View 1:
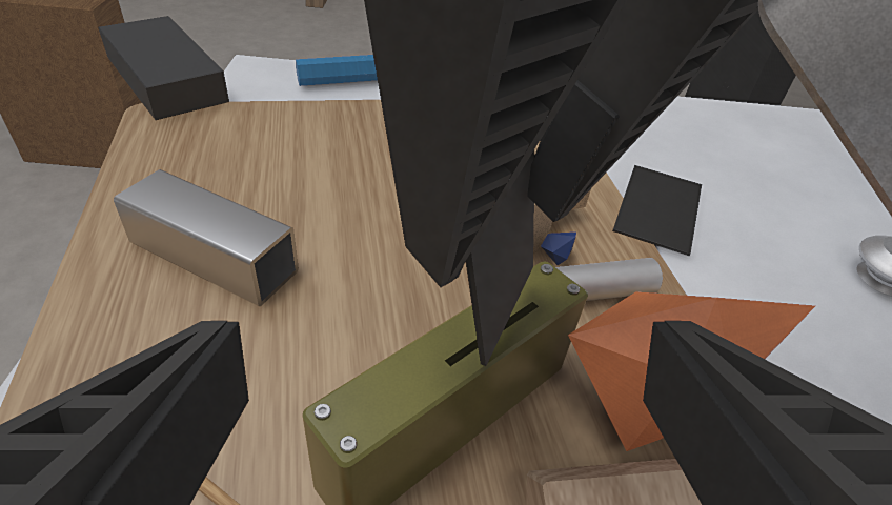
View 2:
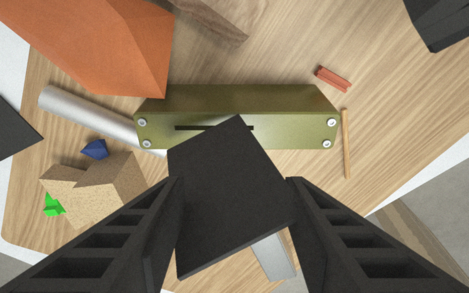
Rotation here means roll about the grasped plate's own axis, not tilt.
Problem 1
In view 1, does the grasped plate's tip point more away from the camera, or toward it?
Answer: away
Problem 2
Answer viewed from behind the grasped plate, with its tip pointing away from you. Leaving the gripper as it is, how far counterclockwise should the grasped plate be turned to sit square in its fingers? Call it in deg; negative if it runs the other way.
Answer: -22
